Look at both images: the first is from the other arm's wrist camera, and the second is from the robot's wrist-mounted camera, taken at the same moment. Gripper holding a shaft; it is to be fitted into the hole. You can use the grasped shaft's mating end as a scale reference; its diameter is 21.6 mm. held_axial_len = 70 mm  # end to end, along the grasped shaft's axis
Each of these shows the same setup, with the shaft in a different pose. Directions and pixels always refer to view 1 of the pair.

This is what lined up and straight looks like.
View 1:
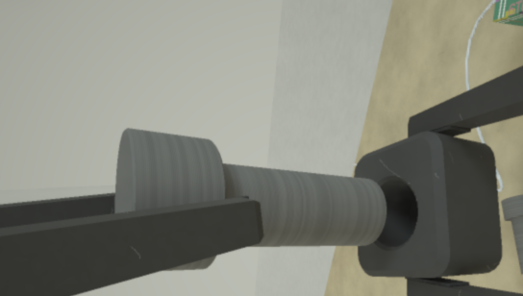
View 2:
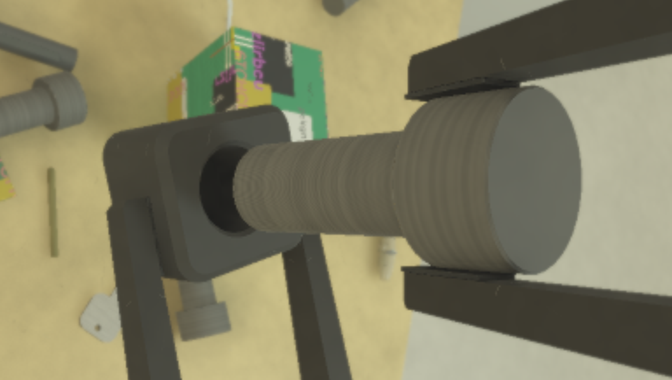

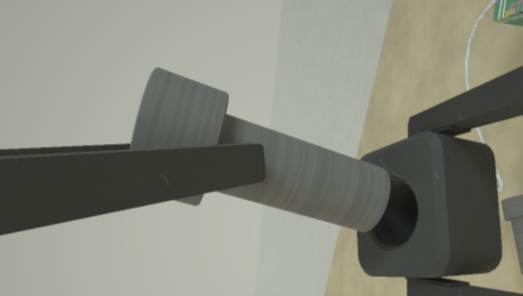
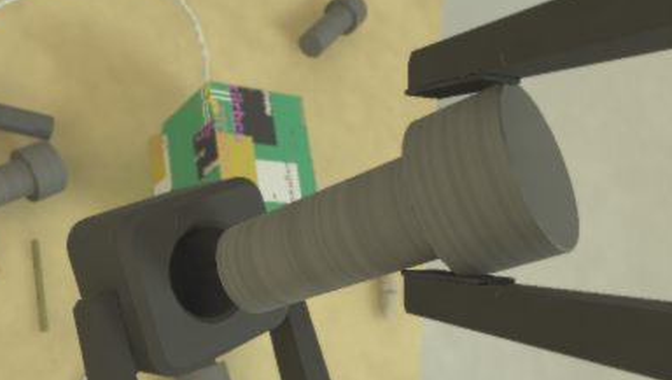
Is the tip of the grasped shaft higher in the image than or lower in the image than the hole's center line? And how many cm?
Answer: 0.42 cm higher

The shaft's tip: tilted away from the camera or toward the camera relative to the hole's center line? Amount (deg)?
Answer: 13° toward

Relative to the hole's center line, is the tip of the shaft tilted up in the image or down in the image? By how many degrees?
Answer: 12° down

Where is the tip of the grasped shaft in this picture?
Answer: (370, 199)

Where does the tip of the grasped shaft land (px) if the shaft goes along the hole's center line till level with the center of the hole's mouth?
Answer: (390, 201)

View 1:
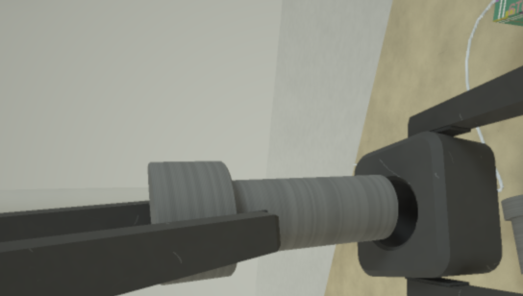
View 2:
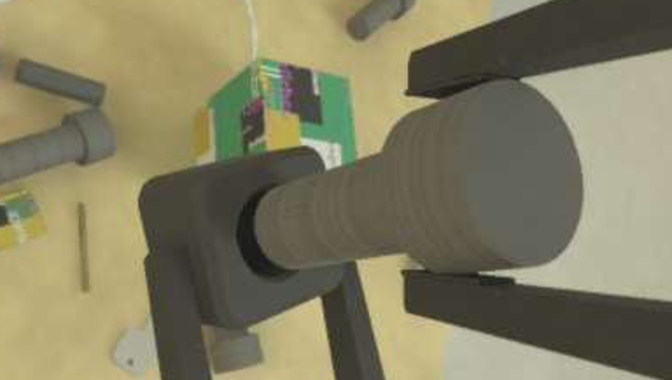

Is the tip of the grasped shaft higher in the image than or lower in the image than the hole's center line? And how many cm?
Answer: 0.19 cm higher

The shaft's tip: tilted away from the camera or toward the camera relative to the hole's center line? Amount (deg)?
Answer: 8° toward

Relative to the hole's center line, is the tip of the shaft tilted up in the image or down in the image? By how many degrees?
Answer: 6° up

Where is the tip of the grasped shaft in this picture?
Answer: (378, 207)

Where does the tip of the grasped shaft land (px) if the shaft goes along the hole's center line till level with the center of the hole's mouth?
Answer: (386, 207)

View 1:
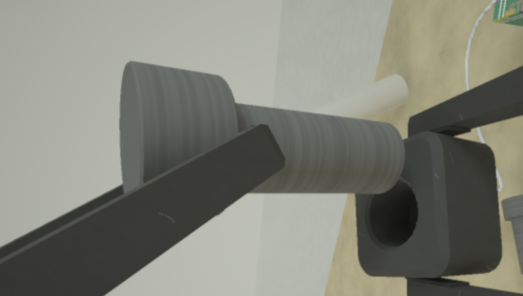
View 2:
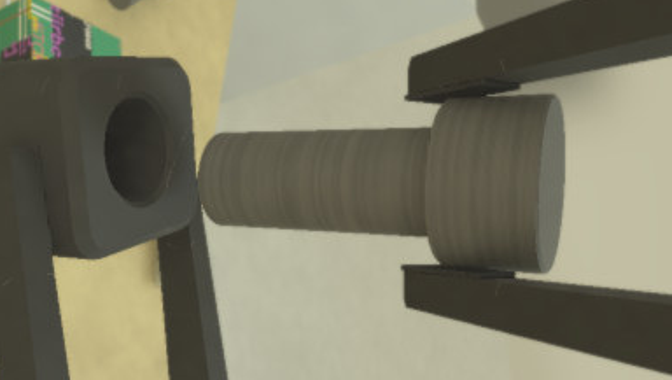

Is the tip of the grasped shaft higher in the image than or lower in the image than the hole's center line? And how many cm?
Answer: 1.72 cm higher

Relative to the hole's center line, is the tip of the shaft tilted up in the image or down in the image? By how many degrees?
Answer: 4° up

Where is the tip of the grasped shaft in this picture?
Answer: (378, 158)

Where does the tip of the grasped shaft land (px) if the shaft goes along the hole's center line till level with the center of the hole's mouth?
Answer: (405, 162)

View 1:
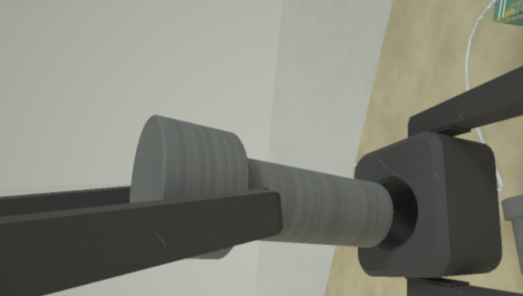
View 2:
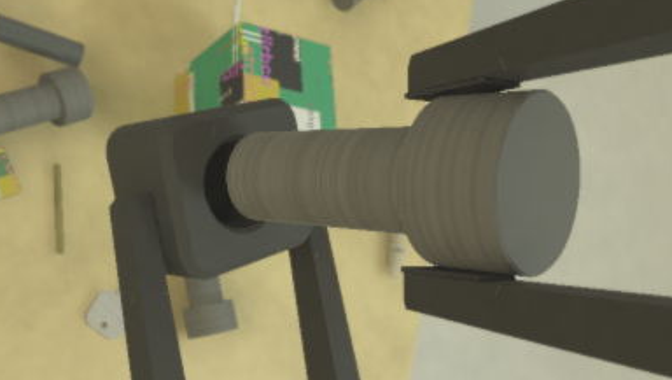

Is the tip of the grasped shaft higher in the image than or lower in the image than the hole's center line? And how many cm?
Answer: 0.09 cm lower

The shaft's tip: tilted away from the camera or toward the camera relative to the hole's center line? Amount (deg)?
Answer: 3° away

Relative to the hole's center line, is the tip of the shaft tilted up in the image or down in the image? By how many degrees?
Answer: 4° down

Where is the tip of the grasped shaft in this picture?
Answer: (368, 215)

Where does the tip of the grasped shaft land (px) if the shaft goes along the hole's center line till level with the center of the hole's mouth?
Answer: (385, 215)
